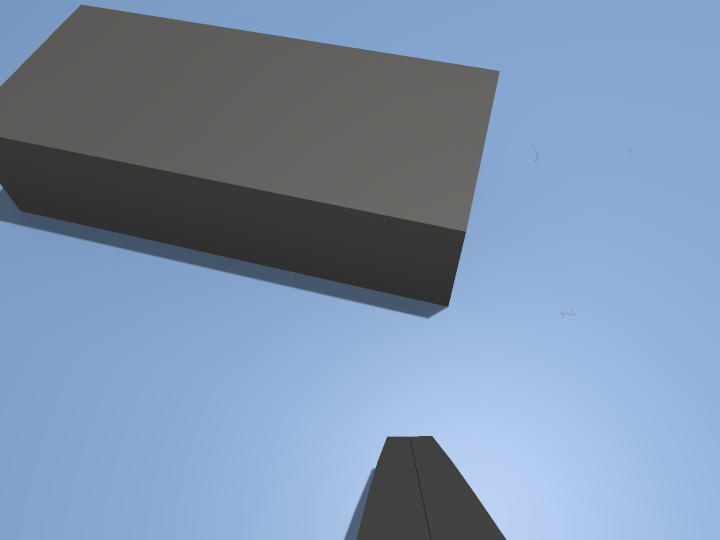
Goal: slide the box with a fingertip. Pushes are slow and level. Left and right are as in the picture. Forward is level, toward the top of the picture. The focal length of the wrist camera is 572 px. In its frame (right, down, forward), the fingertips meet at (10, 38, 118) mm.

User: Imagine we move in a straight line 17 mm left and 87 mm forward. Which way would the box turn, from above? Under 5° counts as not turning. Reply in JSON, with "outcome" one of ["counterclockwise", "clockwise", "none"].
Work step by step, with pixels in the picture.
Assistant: The push goes from (409, 453) to (336, 156).
In the picture, it goes mostly up.
The center of mass is at (250, 143). Projected to the push's height, it's at (253, 157).
The push's line passes right of the center of mass.
Pushing up, right of the center of mass, turns it counterclockwise.
Answer: {"outcome": "counterclockwise"}

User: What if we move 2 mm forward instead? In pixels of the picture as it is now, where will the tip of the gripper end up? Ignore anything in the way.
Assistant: (406, 444)

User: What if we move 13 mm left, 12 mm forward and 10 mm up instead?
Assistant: (344, 380)

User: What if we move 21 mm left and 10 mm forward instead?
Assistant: (310, 406)
